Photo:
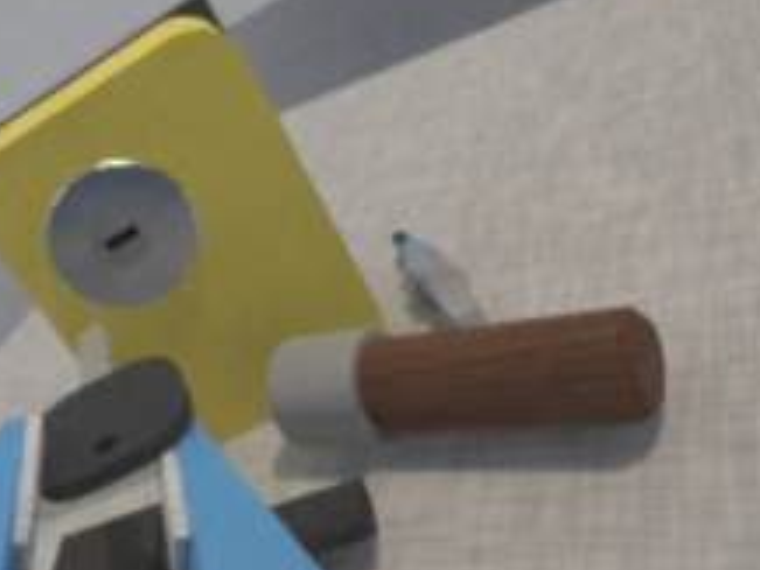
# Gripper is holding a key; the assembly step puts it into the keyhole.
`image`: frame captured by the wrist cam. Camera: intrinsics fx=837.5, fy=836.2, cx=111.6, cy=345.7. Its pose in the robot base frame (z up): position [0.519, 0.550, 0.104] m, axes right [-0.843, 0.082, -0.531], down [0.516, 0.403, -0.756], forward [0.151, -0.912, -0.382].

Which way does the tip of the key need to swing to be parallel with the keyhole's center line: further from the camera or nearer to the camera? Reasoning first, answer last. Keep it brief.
If it were straight, the key would be seen about 25° from end-on
It's seen about 23° from end-on
Its rear end leans 25 - 23 = 2° nearer to the camera, so its tip points further from the camera
Answer: nearer
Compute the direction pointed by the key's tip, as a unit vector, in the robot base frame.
[-0.02, -1.00, -0.01]
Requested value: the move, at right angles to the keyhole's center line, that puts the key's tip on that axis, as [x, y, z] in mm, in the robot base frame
[-9.7, 0.7, 5.0]
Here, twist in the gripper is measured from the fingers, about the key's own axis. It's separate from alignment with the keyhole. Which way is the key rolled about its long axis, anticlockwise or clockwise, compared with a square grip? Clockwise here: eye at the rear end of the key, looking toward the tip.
anticlockwise
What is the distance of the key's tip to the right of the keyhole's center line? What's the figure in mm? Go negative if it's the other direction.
-6.2
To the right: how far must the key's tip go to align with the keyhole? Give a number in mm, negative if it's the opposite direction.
6.2
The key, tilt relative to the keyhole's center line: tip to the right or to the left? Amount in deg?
left, 2 deg
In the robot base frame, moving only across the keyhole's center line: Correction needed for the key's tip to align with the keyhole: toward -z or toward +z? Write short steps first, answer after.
Move to the right ≈ 6.2 mm, along [-0.87, 0.06, -0.48]
Move further from the camera ≈ -9.1 mm, along [0.48, -0.03, -0.88]
z: 6.2 × -0.48 + -9.1 × -0.88 = 5.0 mm
Answer: +z
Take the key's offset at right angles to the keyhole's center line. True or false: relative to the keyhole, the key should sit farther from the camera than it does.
False
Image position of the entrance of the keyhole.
[121, 238]
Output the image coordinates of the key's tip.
[95, 328]
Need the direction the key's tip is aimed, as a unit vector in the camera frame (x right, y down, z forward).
[-0.07, -0.40, 0.91]
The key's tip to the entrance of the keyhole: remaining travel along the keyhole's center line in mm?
23.0 mm
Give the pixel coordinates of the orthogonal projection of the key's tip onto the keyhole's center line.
[126, 279]
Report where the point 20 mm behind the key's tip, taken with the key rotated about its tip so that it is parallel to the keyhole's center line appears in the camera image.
[96, 379]
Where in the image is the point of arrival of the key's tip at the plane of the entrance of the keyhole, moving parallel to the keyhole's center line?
[94, 281]
